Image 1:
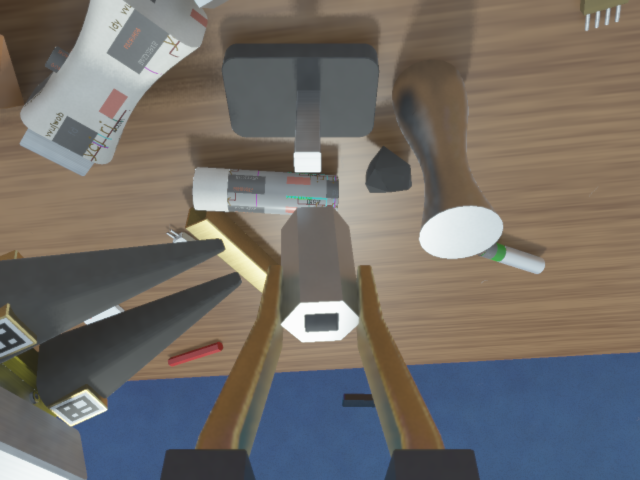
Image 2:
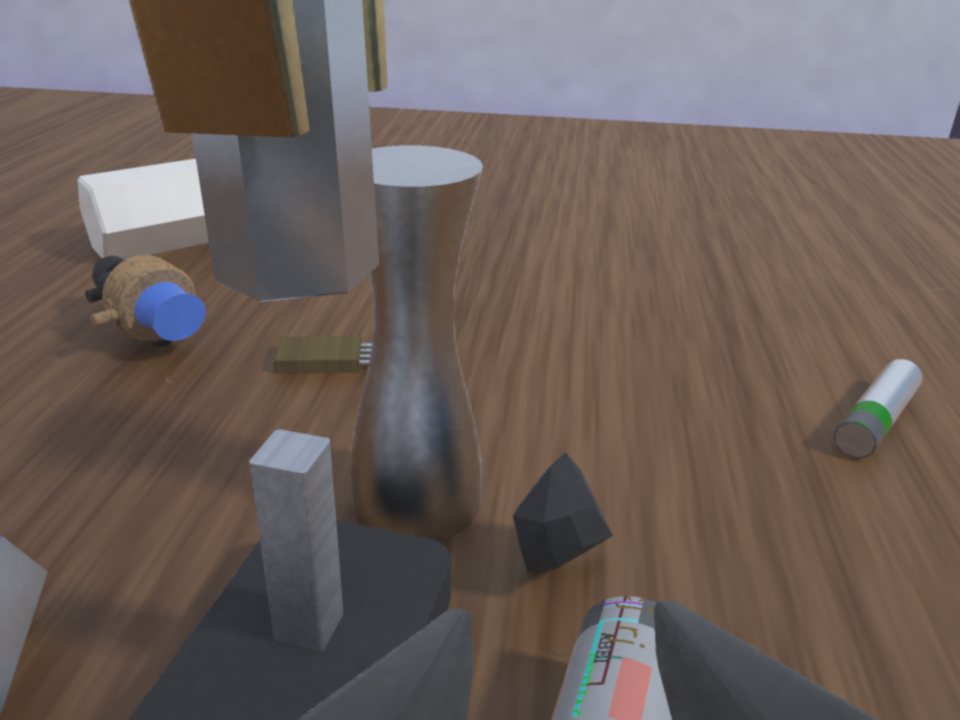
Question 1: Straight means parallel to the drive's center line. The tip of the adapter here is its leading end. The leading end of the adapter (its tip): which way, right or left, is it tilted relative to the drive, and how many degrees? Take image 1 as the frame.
Left, 3°

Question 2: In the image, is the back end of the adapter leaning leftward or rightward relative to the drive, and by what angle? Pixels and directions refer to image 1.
Rightward, 3°

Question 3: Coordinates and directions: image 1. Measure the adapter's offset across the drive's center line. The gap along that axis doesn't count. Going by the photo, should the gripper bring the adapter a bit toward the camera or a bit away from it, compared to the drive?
A bit toward the camera, 3 mm.

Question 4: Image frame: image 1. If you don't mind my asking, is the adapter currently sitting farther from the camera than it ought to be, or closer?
farther

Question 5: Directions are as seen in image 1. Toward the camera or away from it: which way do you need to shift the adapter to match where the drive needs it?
Toward

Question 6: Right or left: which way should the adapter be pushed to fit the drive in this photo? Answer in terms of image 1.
It should be pushed to the left.

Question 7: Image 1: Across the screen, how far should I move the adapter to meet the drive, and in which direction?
3 mm to the left

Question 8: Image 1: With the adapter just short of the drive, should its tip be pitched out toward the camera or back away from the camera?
Out toward the camera

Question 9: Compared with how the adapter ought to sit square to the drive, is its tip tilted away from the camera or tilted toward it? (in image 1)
Away from the camera

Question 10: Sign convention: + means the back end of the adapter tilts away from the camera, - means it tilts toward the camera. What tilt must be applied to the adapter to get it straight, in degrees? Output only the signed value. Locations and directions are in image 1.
+3
